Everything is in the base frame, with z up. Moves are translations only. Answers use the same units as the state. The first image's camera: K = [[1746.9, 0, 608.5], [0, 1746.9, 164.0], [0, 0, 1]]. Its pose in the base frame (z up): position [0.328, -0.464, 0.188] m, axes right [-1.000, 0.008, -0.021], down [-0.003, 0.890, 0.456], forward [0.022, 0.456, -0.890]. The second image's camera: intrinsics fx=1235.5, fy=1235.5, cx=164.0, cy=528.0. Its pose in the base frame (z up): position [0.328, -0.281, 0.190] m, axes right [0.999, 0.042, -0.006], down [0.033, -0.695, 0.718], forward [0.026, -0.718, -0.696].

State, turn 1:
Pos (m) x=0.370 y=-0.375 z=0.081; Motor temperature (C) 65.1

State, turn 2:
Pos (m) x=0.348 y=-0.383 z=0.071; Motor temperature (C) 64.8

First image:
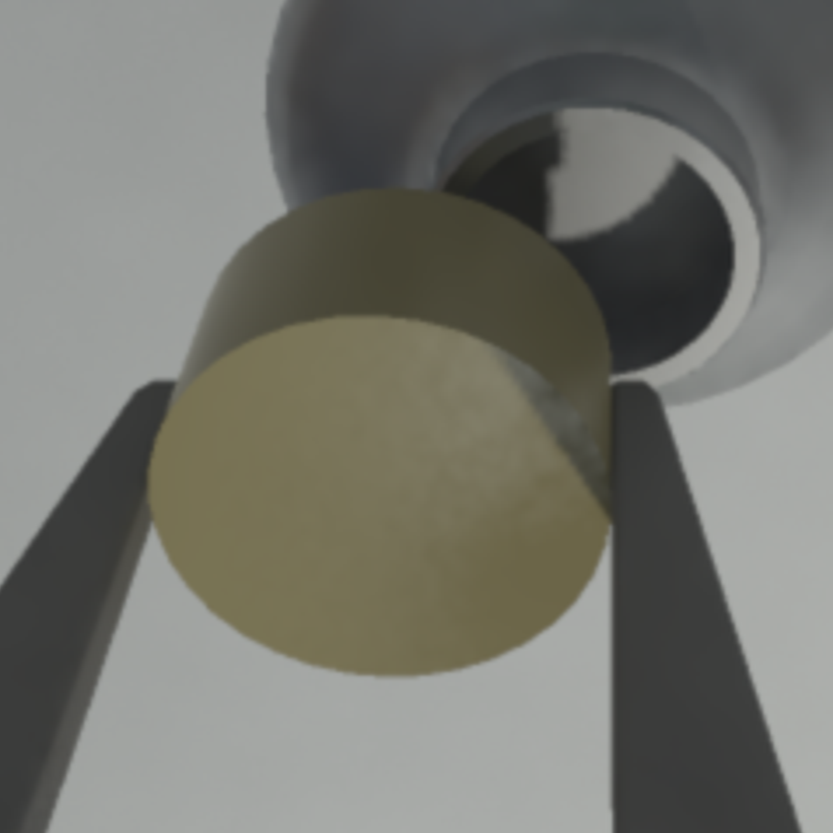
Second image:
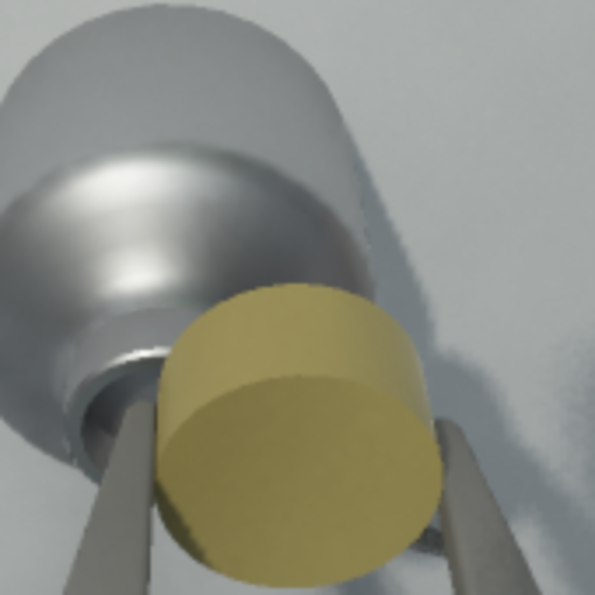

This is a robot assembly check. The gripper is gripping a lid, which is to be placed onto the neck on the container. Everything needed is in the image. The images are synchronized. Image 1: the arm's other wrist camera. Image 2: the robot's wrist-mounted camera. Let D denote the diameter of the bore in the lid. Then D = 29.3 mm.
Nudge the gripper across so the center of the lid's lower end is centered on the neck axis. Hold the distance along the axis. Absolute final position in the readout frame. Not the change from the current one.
x=0.332 y=-0.392 z=0.071
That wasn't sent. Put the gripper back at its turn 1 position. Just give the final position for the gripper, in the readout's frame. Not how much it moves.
x=0.370 y=-0.375 z=0.081
